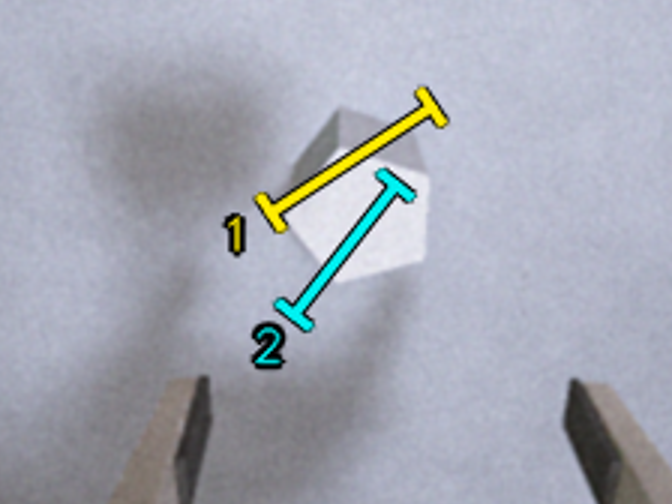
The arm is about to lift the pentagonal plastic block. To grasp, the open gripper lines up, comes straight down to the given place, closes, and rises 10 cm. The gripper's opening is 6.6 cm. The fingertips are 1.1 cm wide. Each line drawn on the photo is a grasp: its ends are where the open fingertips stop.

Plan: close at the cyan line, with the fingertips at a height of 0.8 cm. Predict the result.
A finger hits the pentagonal plastic block on the way in.
